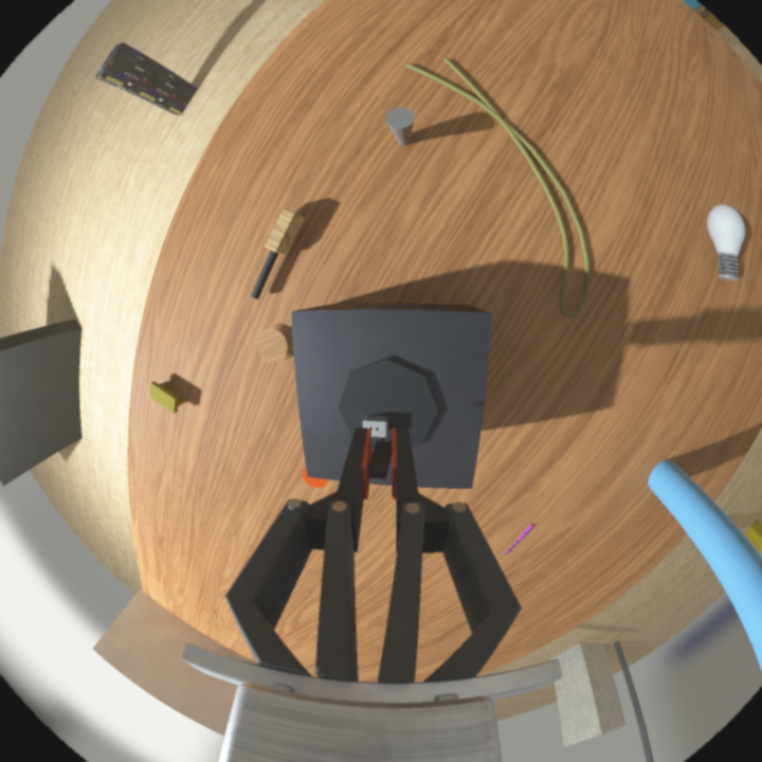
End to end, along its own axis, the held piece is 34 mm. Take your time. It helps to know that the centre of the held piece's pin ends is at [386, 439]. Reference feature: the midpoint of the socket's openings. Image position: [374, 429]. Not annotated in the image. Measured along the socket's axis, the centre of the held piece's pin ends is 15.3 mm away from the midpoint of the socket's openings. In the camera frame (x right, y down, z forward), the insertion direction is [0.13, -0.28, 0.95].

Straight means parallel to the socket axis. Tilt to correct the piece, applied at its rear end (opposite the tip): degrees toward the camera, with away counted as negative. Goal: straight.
-2°
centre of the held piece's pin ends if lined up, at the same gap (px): [369, 441]
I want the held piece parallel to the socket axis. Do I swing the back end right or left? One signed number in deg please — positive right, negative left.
0
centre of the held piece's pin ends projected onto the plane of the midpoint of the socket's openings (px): [389, 426]
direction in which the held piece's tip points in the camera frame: [0.12, -0.24, 0.96]
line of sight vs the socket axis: 28 deg
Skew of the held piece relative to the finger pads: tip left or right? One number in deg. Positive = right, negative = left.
5
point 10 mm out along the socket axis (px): [371, 437]
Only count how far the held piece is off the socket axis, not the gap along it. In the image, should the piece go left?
Yes
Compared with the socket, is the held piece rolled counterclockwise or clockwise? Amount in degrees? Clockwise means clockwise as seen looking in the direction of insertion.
Hard to tell from this view: somewhere between 28 deg clockwise and 5 deg counterclockwise. A closer look or another angle would help.
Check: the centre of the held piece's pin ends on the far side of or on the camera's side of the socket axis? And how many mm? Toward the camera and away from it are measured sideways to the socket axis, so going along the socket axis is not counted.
camera's side, 4.6 mm
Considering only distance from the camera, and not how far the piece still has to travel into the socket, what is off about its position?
It is too close to the camera
